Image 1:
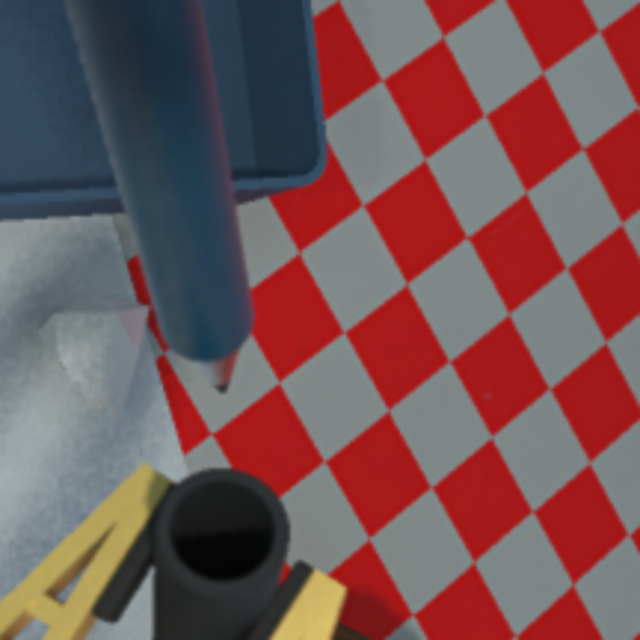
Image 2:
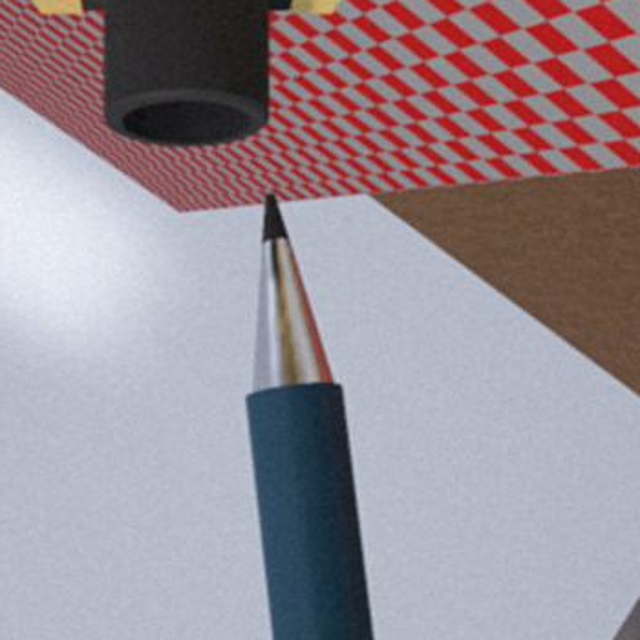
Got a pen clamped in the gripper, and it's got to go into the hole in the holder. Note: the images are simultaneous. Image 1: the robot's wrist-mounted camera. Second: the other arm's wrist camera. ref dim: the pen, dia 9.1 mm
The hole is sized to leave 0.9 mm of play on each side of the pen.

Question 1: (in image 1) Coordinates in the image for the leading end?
(222, 389)

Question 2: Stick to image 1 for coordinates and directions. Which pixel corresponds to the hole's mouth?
(222, 530)

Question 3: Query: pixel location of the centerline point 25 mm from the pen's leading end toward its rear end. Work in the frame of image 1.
(200, 292)

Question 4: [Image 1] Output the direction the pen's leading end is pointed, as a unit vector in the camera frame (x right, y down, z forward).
[0.18, 0.32, 0.93]

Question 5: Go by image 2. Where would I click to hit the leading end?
(270, 194)

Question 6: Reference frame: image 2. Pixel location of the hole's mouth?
(186, 123)

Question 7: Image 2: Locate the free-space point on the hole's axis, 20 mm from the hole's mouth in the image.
(186, 358)

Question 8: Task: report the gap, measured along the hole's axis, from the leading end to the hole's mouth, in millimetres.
3

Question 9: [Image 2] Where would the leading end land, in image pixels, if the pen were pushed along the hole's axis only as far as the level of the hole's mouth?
(269, 165)

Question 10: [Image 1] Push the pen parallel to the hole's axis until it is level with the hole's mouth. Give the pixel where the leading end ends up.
(221, 398)

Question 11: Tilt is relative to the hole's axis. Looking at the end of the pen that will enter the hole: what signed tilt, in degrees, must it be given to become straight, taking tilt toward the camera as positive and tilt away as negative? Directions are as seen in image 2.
3°

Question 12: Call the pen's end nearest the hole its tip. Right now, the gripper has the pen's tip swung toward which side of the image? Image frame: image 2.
Left

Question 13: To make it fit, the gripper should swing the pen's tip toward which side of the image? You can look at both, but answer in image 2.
Right

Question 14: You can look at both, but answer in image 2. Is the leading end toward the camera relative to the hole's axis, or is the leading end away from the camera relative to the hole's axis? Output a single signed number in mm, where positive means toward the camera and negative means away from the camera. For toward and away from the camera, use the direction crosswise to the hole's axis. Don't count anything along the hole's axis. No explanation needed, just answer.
-13

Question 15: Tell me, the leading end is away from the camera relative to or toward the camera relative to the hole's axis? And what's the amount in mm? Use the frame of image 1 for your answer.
14 mm away

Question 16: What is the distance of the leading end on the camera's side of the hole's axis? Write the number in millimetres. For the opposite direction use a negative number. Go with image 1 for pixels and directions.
-14
